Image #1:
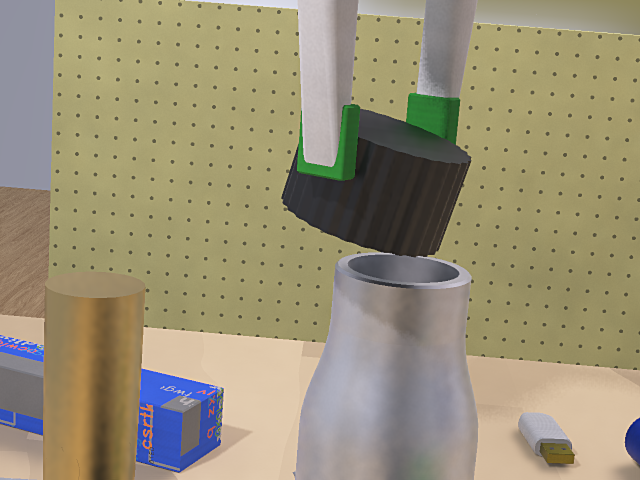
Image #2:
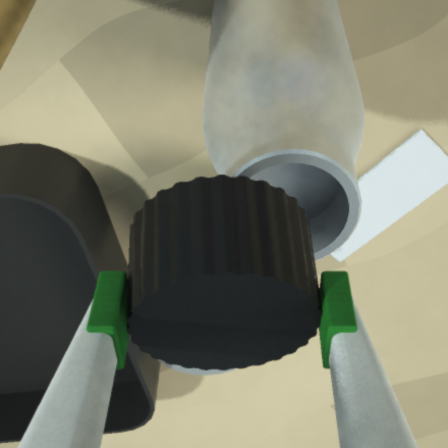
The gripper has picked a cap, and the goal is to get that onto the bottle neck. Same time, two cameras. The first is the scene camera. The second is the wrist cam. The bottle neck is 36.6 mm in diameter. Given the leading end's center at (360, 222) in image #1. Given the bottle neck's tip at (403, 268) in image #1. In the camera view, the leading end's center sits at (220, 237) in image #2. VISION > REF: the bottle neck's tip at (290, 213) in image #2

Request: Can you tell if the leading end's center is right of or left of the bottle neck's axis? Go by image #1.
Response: left
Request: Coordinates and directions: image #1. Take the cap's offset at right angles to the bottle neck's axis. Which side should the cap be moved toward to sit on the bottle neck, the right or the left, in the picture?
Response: right
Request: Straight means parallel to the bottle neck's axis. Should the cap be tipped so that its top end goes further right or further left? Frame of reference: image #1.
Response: left
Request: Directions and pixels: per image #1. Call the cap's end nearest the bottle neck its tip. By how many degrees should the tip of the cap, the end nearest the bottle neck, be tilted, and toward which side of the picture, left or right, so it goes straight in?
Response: 14° to the right
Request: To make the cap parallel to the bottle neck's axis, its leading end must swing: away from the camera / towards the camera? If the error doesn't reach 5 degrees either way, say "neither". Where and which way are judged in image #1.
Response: neither
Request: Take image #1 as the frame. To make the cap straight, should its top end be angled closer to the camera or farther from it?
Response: It should be angled farther from the camera.
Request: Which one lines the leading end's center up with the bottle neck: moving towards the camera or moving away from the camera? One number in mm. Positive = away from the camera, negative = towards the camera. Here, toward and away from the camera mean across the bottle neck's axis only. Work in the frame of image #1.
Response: 12.9
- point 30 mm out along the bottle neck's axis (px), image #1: (413, 157)
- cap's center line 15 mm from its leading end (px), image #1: (379, 167)
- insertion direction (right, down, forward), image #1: [-0.07, 0.97, 0.21]
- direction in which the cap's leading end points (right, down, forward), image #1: [-0.30, 0.91, 0.28]
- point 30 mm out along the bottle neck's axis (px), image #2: (296, 295)
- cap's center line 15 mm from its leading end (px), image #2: (223, 290)
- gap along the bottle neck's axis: 14.1 mm
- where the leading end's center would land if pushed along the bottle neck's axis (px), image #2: (221, 201)
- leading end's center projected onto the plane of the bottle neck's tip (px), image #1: (355, 275)
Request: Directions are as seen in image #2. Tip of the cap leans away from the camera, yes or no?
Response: No
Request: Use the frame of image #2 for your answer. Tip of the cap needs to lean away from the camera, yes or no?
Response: Yes
